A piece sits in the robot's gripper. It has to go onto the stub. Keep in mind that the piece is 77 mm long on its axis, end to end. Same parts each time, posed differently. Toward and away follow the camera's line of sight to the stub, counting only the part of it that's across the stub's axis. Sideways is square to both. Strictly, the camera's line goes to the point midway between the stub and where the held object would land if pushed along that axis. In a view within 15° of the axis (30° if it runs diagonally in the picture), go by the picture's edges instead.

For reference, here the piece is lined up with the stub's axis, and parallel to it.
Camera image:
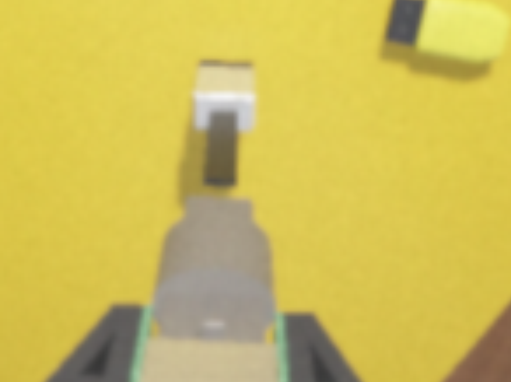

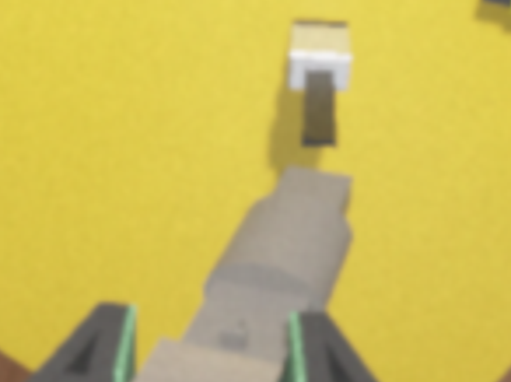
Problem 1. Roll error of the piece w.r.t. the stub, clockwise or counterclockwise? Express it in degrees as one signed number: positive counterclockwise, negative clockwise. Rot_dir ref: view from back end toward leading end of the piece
0.0

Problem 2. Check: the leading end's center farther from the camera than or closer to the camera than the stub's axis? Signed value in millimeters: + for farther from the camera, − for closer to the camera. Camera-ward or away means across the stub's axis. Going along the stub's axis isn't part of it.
1.8

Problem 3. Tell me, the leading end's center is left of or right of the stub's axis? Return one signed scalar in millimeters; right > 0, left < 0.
0.0

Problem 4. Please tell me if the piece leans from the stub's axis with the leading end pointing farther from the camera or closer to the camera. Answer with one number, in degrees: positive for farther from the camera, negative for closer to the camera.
-5.8

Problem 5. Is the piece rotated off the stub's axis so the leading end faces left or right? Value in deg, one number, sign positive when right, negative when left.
12.9
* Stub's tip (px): (319, 143)
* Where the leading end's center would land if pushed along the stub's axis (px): (319, 151)

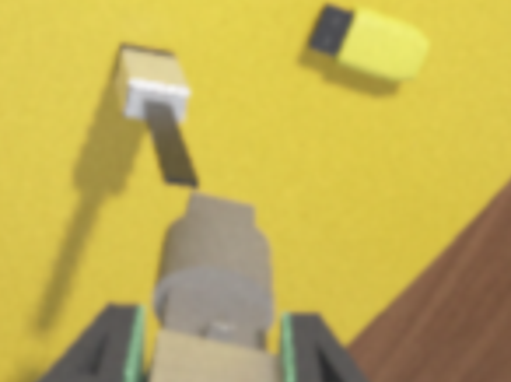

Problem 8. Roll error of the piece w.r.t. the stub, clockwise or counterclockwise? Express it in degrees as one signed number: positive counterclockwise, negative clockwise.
-1.6

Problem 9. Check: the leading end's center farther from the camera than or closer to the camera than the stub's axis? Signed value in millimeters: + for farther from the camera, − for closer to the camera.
2.5

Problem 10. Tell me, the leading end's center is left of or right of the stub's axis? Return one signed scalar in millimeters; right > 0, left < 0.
4.8

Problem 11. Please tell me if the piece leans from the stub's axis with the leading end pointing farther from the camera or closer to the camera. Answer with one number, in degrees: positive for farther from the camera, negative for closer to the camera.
6.0

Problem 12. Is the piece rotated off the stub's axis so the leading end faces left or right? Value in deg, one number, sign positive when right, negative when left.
9.7
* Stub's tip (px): (181, 183)
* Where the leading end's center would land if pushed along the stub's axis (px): (208, 186)

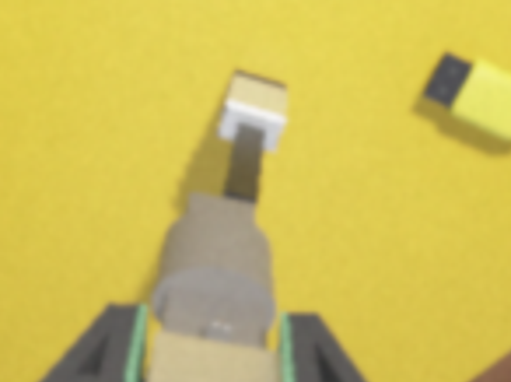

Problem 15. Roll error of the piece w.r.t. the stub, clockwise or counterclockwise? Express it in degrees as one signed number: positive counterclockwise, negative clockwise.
5.5

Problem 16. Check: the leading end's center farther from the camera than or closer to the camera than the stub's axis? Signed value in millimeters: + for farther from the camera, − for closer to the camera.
-0.6

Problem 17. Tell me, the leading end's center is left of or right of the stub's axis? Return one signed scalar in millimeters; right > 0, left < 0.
-3.6

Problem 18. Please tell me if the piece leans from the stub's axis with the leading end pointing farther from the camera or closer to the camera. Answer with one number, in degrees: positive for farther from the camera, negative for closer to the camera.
-0.5

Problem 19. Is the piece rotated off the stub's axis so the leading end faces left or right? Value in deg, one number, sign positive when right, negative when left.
-3.4
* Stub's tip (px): (240, 199)
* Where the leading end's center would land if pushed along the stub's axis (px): (222, 193)

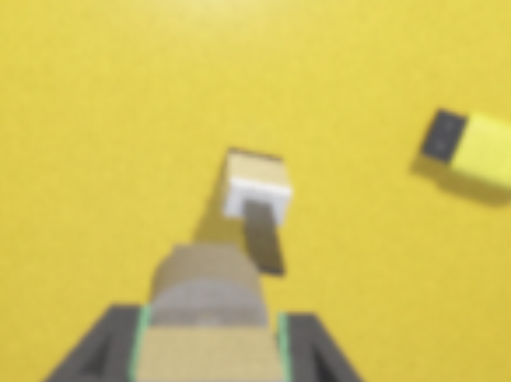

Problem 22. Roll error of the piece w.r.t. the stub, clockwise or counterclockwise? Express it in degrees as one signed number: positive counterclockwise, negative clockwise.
12.8

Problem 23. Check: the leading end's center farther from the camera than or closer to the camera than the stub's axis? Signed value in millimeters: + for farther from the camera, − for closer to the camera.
-3.8

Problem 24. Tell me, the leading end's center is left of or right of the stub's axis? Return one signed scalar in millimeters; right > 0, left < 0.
-11.8

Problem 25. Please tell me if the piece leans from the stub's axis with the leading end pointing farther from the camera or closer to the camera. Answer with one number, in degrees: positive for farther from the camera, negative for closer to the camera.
4.5

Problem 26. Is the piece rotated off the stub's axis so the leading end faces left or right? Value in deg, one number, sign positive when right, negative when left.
-1.3
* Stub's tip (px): (267, 271)
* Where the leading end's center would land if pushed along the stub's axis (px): (205, 258)

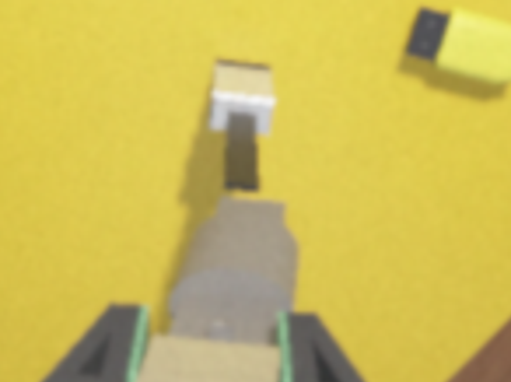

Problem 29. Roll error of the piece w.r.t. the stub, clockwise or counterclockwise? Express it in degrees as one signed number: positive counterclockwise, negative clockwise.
4.8

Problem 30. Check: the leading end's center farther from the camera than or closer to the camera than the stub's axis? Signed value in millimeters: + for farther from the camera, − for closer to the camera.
0.8

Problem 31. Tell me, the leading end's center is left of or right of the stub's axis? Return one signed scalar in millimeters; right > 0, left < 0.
2.0

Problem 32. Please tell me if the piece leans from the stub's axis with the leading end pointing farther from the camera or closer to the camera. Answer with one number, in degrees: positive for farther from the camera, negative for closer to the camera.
0.5

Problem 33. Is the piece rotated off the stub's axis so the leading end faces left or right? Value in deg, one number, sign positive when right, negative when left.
5.6
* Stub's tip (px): (241, 188)
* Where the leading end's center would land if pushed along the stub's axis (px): (251, 191)

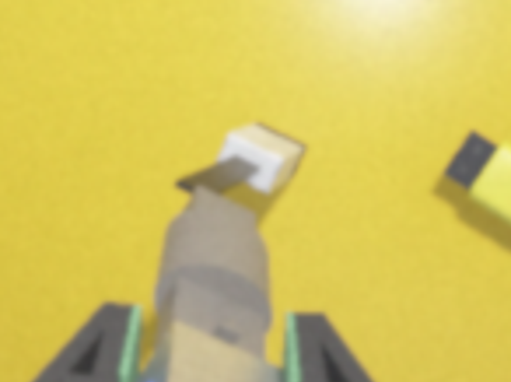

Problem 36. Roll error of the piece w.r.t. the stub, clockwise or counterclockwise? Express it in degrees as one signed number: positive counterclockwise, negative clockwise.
-6.0

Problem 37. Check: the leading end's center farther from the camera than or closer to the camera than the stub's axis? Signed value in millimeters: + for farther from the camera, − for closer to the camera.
-4.2

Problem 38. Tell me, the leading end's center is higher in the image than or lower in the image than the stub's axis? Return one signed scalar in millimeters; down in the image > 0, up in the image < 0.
6.3

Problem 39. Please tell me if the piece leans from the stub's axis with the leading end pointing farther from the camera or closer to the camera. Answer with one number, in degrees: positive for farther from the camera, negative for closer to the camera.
5.0

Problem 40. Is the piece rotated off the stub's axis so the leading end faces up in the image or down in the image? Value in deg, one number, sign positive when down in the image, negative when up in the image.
-19.5
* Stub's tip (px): (191, 191)
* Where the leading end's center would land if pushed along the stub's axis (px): (224, 209)
